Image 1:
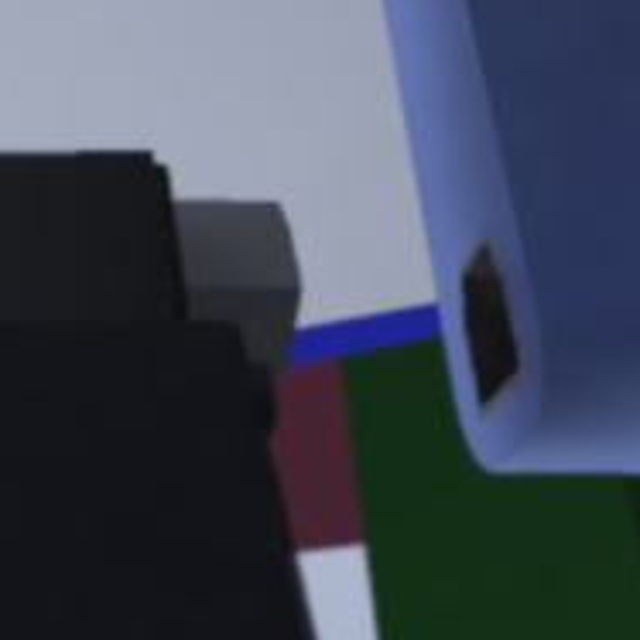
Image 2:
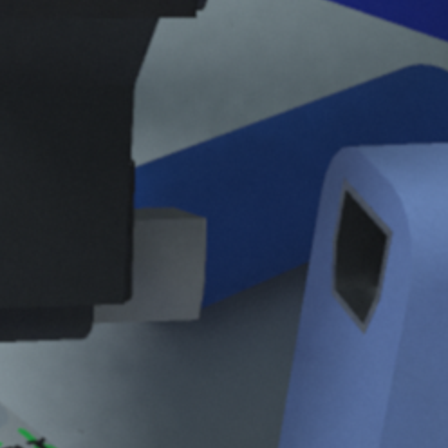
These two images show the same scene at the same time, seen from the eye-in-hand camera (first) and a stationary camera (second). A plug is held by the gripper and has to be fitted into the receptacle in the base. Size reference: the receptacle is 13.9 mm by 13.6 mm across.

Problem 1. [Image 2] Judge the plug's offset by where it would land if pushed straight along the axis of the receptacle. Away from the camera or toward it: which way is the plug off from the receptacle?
away
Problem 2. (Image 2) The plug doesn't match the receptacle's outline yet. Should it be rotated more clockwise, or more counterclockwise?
It should be rotated more clockwise.
